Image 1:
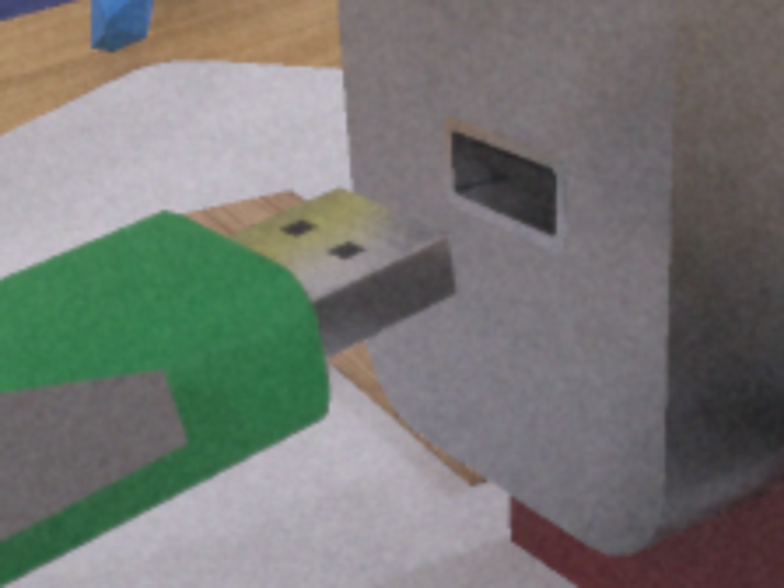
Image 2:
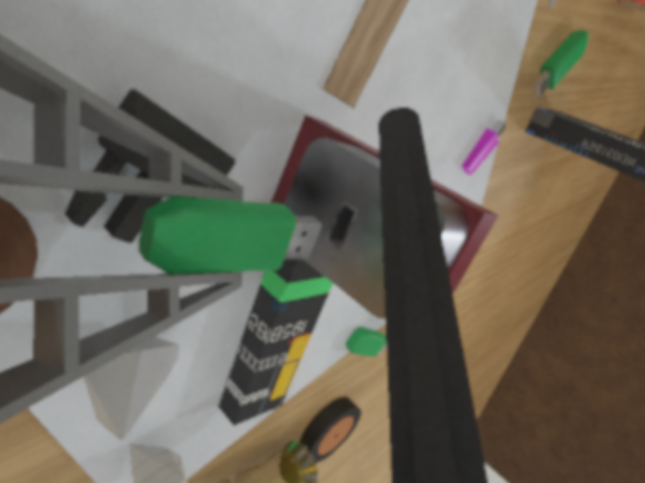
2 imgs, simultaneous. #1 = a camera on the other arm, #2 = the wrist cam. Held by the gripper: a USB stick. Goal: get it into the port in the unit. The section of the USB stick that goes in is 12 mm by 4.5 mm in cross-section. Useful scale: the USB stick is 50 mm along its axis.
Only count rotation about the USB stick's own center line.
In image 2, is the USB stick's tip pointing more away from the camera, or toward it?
Away
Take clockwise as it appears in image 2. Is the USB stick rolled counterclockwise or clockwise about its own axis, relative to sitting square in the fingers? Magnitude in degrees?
Clockwise, 30 deg
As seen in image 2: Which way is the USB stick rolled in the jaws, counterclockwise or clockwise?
Clockwise
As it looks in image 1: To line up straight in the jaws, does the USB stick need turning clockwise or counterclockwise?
Counterclockwise
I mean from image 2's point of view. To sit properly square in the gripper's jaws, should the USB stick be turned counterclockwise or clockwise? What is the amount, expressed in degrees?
Counterclockwise, 30 deg
